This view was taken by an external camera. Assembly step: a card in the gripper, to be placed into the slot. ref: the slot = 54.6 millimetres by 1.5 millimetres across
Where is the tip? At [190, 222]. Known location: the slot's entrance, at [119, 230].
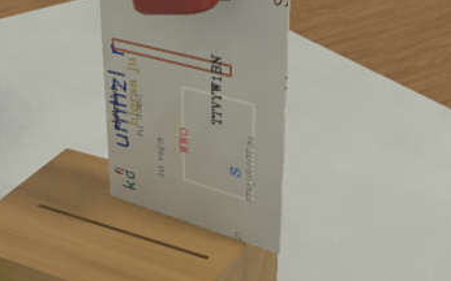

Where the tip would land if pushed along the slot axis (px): [190, 223]
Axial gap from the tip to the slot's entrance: 0.1 mm
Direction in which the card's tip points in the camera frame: [0.09, 0.88, 0.46]

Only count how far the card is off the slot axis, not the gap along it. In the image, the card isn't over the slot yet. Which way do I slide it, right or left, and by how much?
Left, 19.7 mm

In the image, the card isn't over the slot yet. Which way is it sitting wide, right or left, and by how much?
Right, 19.7 mm
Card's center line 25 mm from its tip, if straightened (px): [189, 143]

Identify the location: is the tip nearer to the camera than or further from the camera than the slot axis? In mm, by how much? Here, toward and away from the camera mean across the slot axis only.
2.8 mm further

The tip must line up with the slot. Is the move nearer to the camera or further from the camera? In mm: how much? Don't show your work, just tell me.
2.8 mm nearer

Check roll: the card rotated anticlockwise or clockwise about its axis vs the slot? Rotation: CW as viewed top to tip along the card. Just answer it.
Clockwise
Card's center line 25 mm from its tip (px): [189, 143]
